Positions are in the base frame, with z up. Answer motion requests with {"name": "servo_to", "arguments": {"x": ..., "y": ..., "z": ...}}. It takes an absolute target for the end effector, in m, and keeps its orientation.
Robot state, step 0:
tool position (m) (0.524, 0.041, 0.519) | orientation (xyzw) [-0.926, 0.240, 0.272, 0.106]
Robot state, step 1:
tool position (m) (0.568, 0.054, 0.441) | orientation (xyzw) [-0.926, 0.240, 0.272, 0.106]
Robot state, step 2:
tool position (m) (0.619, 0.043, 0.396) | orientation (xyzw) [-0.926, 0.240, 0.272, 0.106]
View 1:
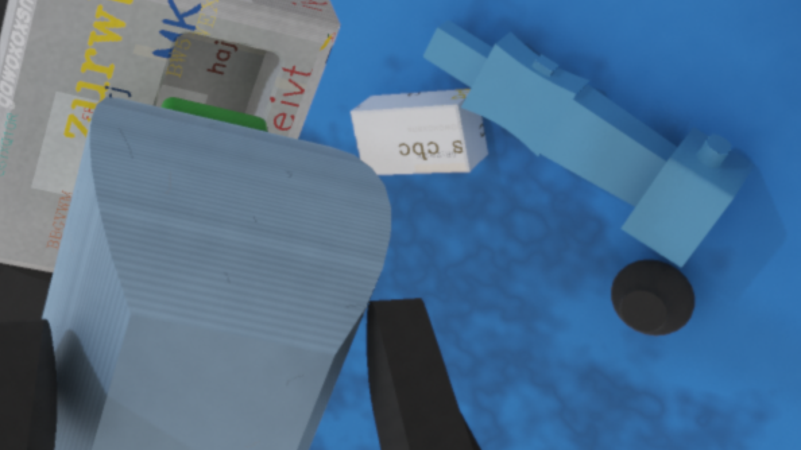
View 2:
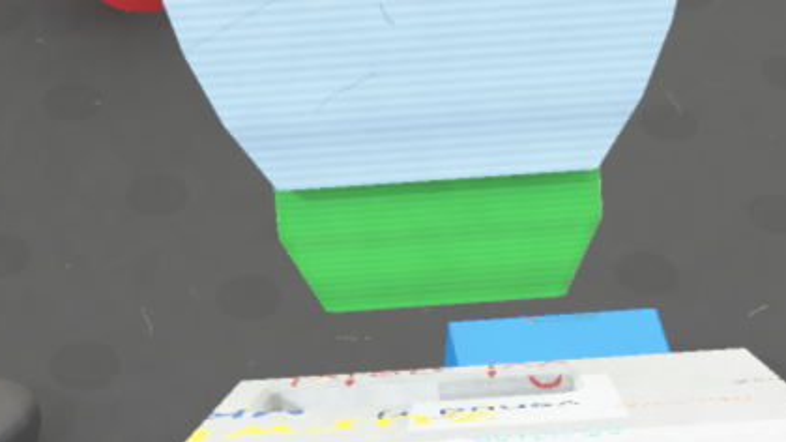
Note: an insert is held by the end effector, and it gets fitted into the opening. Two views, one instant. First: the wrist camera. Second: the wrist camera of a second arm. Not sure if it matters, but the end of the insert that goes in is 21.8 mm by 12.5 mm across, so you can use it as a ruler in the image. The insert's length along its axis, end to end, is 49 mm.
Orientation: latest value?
[-0.926, 0.240, 0.272, 0.106]
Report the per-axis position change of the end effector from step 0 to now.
(0.095, 0.002, -0.123)
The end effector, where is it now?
(0.619, 0.043, 0.396)
